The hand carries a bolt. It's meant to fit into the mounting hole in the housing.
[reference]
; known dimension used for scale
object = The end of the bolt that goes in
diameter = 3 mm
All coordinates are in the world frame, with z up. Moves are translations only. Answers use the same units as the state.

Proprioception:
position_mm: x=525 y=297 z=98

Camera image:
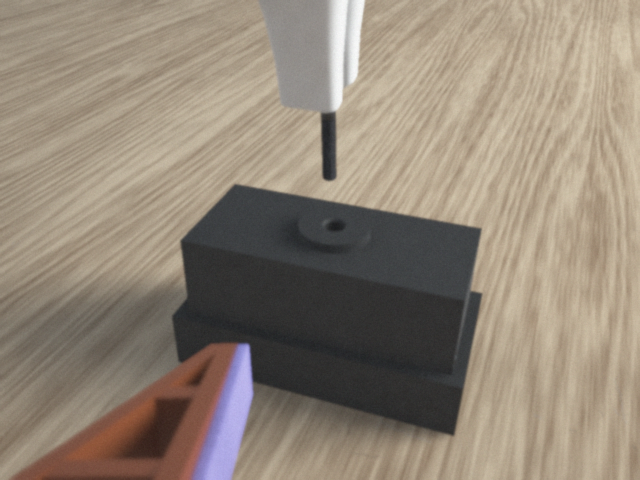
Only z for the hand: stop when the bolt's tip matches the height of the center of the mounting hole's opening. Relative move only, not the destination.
x=0 y=0 z=-11
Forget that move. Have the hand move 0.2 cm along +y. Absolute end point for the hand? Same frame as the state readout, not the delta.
x=525 y=299 z=98
